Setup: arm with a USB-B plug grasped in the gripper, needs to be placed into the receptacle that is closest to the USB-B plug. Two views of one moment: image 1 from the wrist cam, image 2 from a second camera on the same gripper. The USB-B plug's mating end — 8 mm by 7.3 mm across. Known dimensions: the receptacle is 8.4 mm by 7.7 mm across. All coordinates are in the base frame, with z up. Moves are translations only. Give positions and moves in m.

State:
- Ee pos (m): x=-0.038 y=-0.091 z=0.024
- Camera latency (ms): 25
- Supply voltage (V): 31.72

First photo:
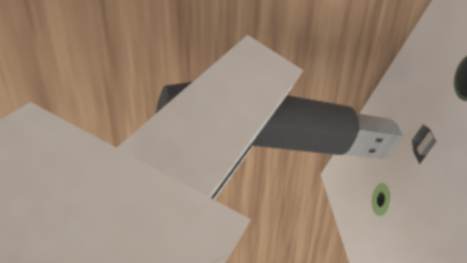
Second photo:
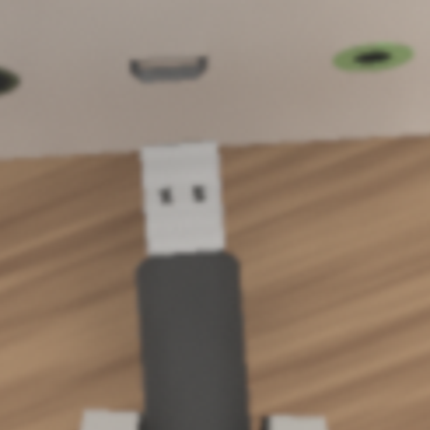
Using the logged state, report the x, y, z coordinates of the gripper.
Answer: x=-0.038 y=-0.091 z=0.024
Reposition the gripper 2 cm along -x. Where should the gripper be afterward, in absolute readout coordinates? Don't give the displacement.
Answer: x=-0.058 y=-0.091 z=0.024
